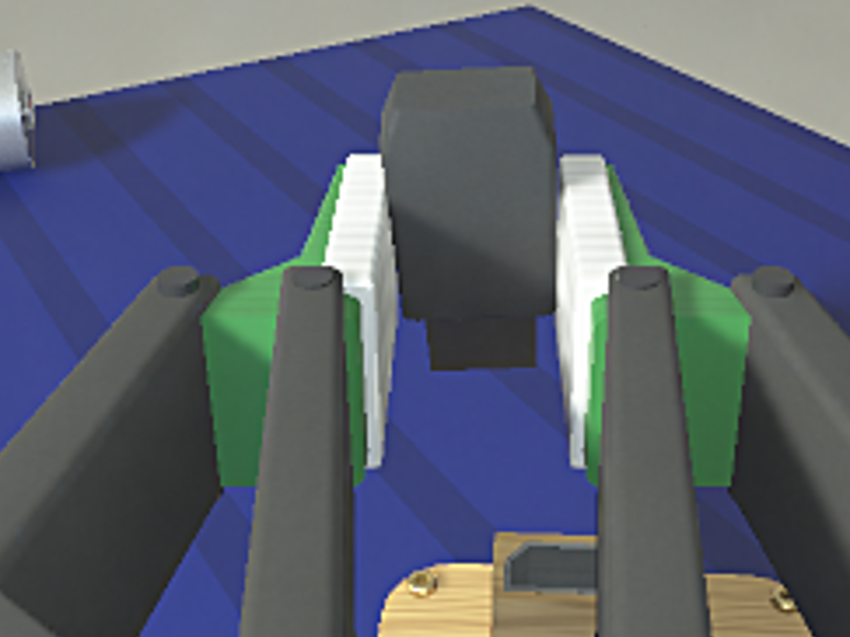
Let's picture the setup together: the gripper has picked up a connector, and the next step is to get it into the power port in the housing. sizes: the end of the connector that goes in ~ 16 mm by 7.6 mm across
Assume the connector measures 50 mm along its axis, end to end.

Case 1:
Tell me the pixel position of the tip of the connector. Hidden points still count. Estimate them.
(483, 350)

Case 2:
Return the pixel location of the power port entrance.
(570, 567)

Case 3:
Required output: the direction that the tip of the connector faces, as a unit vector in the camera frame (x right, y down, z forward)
[0.05, 0.73, 0.68]

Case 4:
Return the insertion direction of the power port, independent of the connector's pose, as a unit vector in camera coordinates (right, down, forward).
[0.00, 0.89, 0.45]

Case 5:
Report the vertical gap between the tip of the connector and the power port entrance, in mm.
17.8 mm

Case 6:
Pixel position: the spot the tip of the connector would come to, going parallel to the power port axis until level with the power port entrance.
(483, 445)

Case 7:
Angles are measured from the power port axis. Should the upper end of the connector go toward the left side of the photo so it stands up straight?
No

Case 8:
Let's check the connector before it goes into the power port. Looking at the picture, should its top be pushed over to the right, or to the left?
Right

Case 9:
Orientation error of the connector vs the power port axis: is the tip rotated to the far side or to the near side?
Far side

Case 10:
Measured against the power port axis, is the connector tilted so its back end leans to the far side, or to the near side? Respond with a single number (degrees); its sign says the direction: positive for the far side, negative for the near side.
-16.3

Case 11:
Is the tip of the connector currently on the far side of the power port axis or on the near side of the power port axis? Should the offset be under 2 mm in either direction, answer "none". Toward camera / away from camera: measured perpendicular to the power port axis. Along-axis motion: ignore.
Far side

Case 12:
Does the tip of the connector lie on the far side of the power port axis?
Yes
